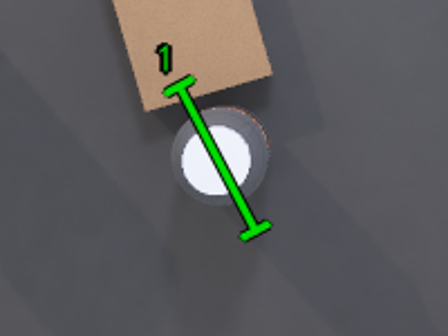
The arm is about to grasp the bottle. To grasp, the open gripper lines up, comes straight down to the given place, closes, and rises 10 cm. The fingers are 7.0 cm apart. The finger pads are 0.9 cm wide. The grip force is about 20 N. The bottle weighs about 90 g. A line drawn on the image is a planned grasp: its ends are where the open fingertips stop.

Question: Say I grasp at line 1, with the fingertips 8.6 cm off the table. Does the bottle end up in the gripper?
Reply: Yes.
